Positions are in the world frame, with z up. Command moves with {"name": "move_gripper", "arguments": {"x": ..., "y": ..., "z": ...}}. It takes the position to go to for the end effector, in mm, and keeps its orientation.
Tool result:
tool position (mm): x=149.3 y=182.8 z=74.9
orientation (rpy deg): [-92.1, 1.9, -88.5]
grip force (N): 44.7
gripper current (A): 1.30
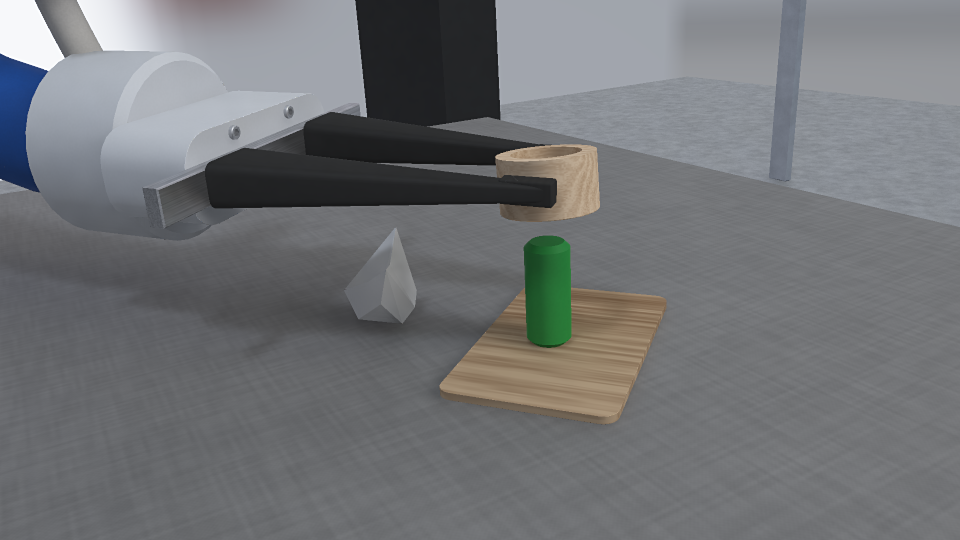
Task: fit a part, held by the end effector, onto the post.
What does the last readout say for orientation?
[-92.1, 1.9, -88.5]
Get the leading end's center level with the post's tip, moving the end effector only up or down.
{"name": "move_gripper", "arguments": {"x": 149.3, "y": 182.8, "z": 64.2}}
